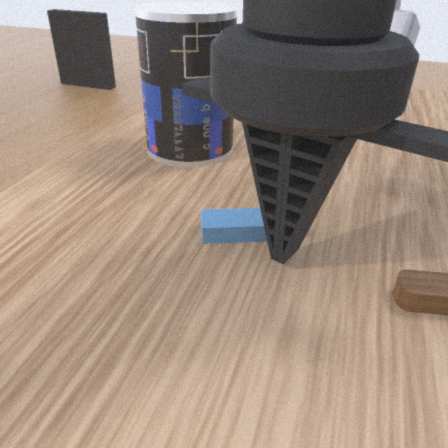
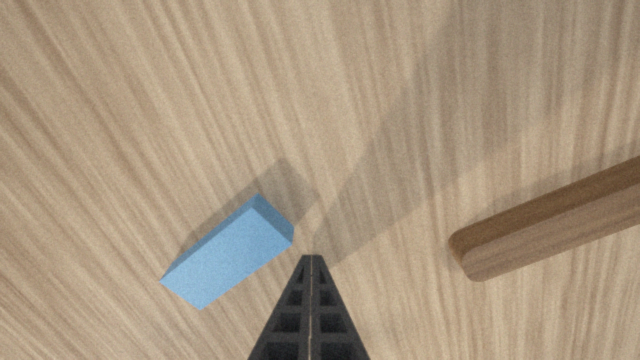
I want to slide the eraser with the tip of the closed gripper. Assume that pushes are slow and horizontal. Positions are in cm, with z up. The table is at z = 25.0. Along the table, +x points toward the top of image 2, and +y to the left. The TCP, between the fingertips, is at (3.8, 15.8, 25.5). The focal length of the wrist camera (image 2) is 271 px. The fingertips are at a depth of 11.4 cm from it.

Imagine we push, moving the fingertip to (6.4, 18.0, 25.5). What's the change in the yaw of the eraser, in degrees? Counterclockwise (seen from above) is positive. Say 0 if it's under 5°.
40

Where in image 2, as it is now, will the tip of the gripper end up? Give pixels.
(251, 217)

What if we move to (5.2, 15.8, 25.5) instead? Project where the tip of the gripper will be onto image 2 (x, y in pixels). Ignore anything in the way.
(311, 243)
